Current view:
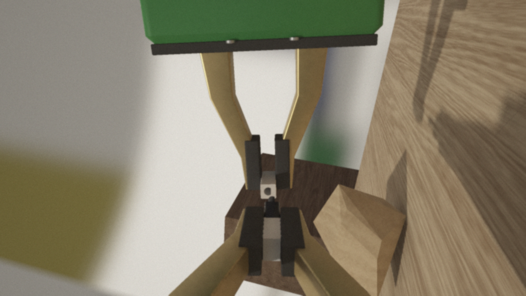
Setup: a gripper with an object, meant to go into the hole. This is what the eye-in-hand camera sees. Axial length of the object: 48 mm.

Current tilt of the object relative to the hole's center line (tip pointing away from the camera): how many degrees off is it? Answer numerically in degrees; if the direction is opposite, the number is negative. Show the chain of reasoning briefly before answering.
Tip at (272, 199)
30 mm back along its center line: (271, 227)
If it were straight, that would be at (271, 226)
The difference has a component of 0.7 px further from the camera
At about 1.91 px/mm, that's 0.7 / 1.91 = 0.4 mm
Its back end leans asin(0.4 / 30) = 1° that way, so its tip points nearer to the camera
Answer: -1
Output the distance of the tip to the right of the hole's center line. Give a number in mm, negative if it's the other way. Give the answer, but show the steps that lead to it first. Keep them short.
Tip at (272, 199), hole at (268, 191)
Gap along the axis ≈ 13.3 mm
Pushed straight in, it lands at (272, 190)
Its miss has a component of 4.3 px to the right
Scale that way ≈ 1.66 px/mm
Offset = 4.3 / 1.66 = 2.6 mm
Answer: 2.6
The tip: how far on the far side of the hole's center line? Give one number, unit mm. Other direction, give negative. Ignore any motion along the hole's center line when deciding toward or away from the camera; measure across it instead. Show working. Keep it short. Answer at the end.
Tip at (272, 199), hole at (268, 191)
Gap along the axis ≈ 13.3 mm
Pushed straight in, it lands at (272, 190)
Its miss has a component of 1.5 px nearer to the camera
Scale that way ≈ 1.54 px/mm
Offset = 1.5 / 1.54 = 1.0 mm
Answer: -1.0
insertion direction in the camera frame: [0.04, -0.27, 0.96]
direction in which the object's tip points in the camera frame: [0.03, -0.28, 0.96]
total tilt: 1 degree
